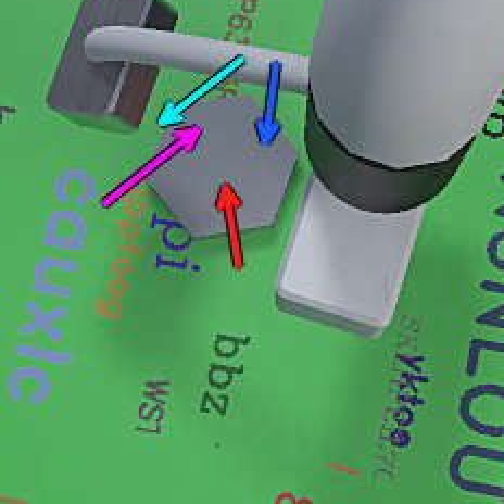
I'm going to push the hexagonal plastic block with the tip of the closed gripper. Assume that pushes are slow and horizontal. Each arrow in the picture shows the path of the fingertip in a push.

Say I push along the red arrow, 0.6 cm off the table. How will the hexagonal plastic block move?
It slides along with almost no turn.
